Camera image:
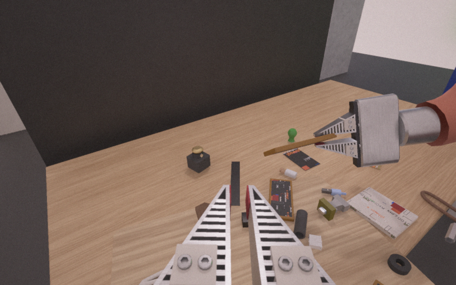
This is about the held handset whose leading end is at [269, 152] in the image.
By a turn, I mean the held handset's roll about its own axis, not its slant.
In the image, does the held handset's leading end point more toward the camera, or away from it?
toward
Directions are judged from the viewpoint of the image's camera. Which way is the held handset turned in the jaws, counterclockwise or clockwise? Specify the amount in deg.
counterclockwise, 20°
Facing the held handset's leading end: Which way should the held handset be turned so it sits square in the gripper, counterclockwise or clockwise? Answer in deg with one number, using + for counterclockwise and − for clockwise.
-20
